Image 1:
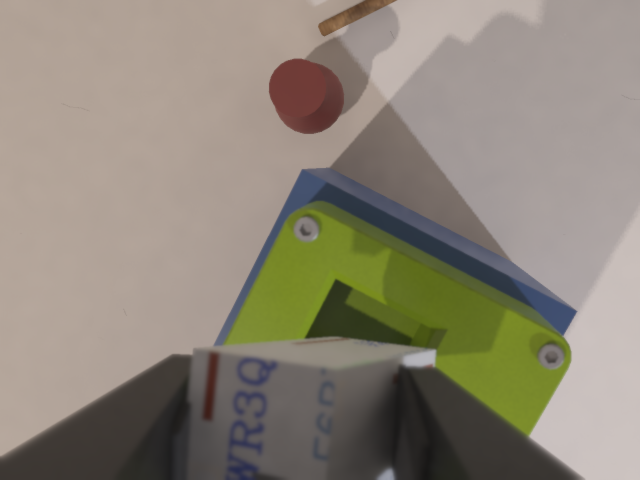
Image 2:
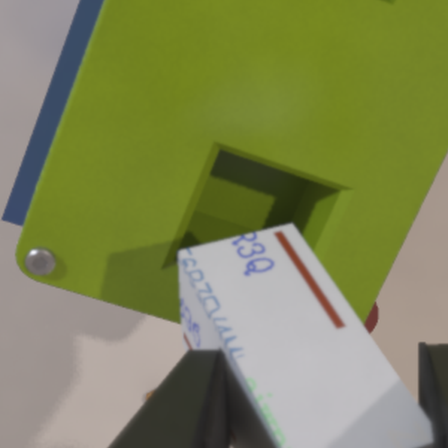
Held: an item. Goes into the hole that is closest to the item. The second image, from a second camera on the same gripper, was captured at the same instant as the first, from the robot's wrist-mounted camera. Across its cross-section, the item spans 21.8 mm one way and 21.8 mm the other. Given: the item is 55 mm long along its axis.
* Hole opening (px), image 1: (359, 355)
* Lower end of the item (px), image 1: (379, 396)
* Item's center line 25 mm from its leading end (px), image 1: (335, 411)
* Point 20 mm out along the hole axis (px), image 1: (356, 379)
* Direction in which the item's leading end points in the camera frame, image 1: [0.38, 0.09, 0.92]
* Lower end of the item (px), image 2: (236, 284)
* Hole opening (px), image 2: (257, 230)
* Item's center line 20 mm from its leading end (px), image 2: (277, 354)
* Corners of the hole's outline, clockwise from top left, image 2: (219, 152), (342, 194), (292, 302), (173, 265)
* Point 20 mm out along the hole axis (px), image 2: (262, 278)
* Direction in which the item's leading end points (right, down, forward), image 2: [-0.41, -0.47, 0.78]
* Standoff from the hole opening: 24.4 mm
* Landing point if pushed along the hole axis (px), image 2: (233, 224)
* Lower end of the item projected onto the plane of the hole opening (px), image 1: (379, 363)
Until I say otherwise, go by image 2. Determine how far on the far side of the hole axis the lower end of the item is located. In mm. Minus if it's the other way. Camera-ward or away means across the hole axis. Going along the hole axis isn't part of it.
-1.9
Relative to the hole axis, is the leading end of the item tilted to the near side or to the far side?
Near side
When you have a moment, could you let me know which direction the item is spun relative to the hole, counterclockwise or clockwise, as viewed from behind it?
Counterclockwise
